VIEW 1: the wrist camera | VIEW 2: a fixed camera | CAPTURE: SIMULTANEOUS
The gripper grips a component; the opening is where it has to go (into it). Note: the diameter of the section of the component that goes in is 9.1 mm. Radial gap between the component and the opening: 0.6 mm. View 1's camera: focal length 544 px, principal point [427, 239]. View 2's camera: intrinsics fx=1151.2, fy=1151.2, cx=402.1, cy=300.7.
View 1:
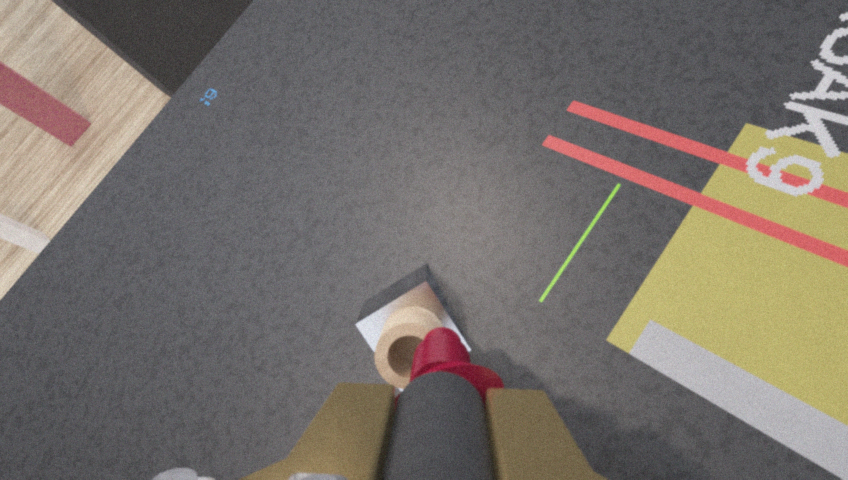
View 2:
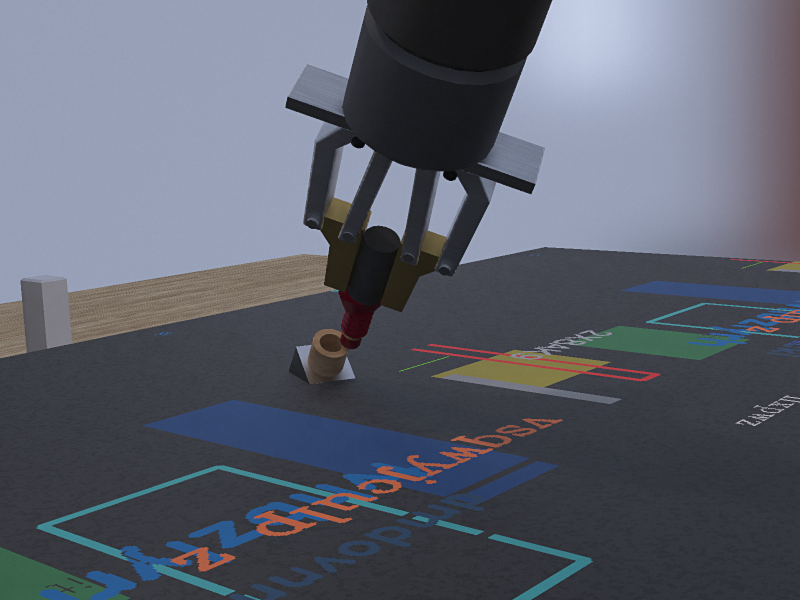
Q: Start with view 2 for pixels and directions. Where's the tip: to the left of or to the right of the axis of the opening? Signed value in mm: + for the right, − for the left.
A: 7.7

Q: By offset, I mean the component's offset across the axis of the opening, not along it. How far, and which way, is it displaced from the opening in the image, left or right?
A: 7.7 mm right

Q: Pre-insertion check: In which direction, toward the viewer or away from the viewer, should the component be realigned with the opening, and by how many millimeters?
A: Toward the viewer, 3.0 mm

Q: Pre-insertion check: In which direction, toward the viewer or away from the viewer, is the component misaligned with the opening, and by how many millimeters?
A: Away from the viewer, 3.0 mm

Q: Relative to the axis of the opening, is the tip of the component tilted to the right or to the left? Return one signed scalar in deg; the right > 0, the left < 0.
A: 0.1
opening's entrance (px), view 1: [409, 356]
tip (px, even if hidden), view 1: [442, 345]
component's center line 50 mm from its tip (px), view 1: [438, 473]
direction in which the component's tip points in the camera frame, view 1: [0.04, -0.16, 0.99]
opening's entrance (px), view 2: [331, 342]
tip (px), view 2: [350, 341]
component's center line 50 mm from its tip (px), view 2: [374, 263]
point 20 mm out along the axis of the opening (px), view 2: [340, 312]
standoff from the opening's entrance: 1.0 mm
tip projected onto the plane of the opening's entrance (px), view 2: [349, 343]
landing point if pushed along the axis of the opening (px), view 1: [442, 343]

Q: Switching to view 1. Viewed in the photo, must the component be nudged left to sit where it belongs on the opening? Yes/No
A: Yes
